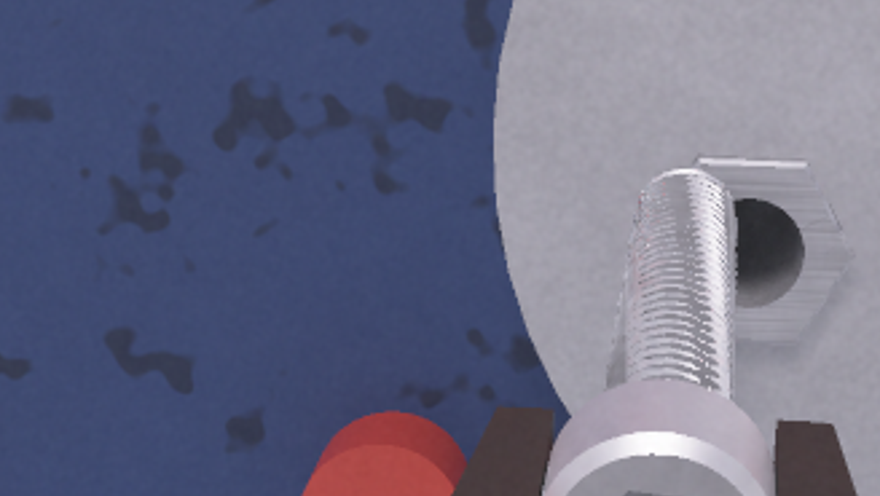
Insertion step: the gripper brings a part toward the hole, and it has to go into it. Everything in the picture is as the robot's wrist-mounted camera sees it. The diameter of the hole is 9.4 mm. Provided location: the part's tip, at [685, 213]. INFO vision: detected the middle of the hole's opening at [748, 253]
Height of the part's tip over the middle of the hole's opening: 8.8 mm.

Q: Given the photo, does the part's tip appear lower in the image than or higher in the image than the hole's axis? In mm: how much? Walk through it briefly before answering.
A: Leading end at [685, 213], hole at [748, 253]
Gap along the axis ≈ 8.8 mm
Pushed straight in, it lands at [681, 194]
Its miss has a component of 60.6 px toward the top of the picture
Scale that way ≈ 11.77 px/mm
Offset = 60.6 / 11.77 = 5.1 mm
So: 5.1 mm higher
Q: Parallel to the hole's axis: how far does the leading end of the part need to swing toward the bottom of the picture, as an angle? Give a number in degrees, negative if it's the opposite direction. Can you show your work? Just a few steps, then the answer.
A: Leading end at [685, 213]
30 mm back along its center line: [672, 362]
If it were straight, that would be at [703, 303]
The difference has a component of 59.2 px toward the bottom of the picture
At about 15.45 px/mm, that's 59.2 / 15.45 = 3.8 mm
Its tail end leans asin(3.8 / 30) = 7° that way, so its leading end points toward the top of the picture
So: 7
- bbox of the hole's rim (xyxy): [692, 198, 804, 307]
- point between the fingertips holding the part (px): [663, 458]
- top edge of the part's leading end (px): [685, 167]
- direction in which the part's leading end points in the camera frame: [-0.01, -0.33, 0.94]
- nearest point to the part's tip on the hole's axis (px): [756, 276]
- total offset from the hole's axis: 7.6 mm
